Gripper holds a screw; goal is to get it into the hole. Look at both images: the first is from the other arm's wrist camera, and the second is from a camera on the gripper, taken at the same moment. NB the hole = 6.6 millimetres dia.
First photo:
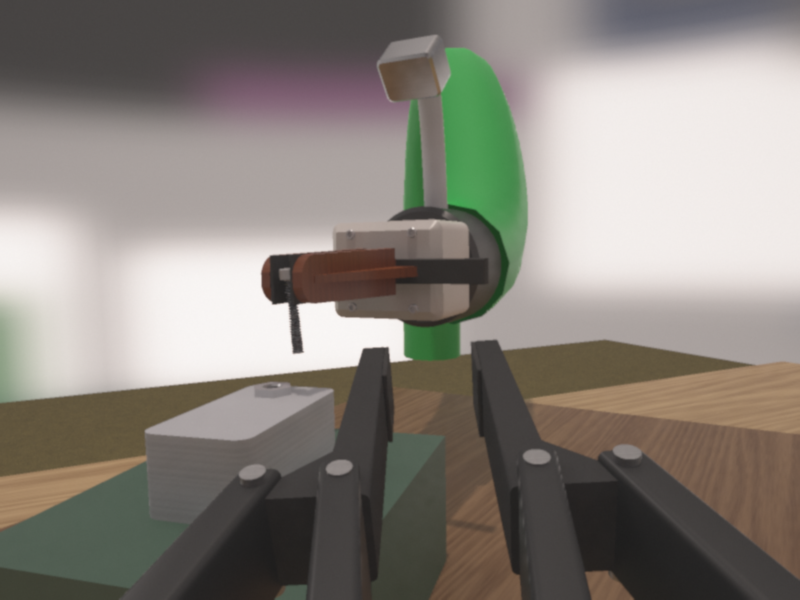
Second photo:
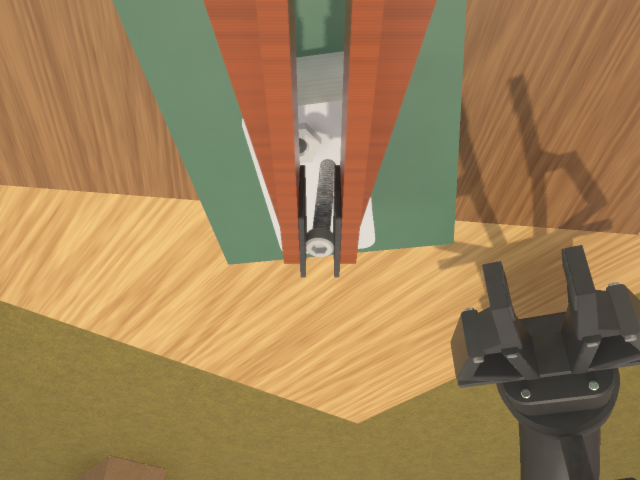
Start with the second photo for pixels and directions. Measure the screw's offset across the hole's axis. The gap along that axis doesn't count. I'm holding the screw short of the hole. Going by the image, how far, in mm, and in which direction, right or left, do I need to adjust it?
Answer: 10 mm, left
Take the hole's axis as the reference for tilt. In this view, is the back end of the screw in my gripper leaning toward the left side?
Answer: Yes
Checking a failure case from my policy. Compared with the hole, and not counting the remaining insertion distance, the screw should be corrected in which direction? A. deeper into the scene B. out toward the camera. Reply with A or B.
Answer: A
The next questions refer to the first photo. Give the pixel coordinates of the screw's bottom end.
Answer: x=298, y=353
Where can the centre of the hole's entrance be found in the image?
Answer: x=272, y=386
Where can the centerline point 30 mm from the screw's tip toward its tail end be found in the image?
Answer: x=289, y=276
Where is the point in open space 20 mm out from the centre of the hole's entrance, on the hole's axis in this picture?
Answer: x=270, y=335
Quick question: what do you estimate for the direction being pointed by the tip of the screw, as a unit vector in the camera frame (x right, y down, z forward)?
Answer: [0.09, 0.99, 0.07]
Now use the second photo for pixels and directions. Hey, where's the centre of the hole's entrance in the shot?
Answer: x=296, y=147
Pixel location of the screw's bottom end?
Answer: x=328, y=164
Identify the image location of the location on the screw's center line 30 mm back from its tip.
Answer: x=320, y=240
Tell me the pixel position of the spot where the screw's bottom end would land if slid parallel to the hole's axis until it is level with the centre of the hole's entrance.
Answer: x=327, y=137
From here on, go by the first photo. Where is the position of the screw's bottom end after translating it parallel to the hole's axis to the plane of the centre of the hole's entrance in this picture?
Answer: x=299, y=385
